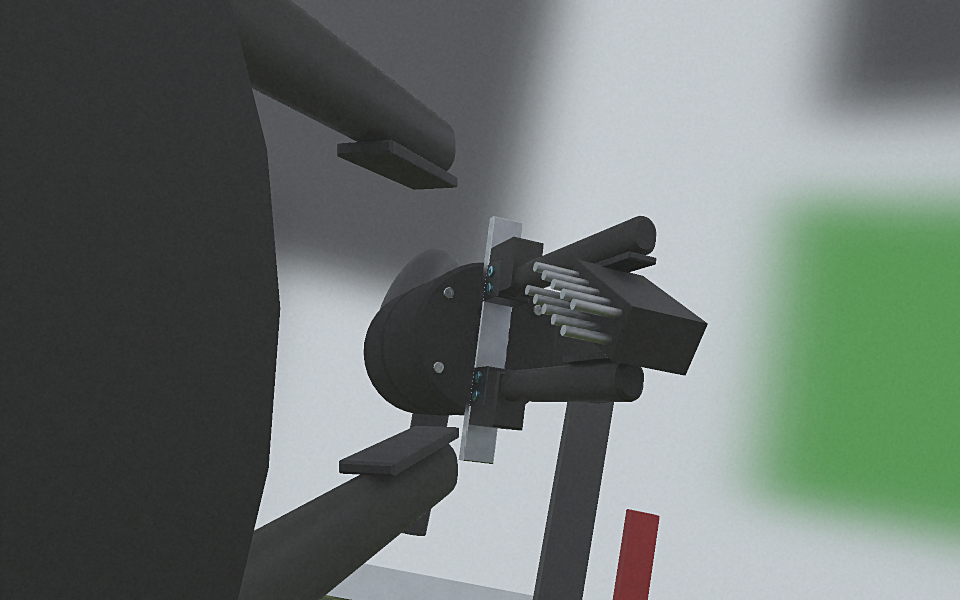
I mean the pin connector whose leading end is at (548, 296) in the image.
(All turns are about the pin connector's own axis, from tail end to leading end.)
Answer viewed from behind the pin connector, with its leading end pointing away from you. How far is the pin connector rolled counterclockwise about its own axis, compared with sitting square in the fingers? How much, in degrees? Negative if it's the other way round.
29

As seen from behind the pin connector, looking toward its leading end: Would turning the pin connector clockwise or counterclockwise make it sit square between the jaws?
clockwise

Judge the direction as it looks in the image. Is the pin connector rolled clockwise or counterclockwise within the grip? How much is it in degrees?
clockwise, 29°
